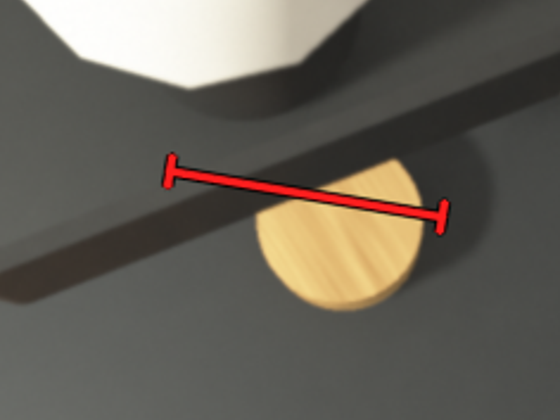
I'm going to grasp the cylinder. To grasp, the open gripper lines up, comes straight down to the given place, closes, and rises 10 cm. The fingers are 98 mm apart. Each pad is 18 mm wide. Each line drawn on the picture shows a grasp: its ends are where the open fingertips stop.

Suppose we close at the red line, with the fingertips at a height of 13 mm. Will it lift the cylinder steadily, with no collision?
Yes
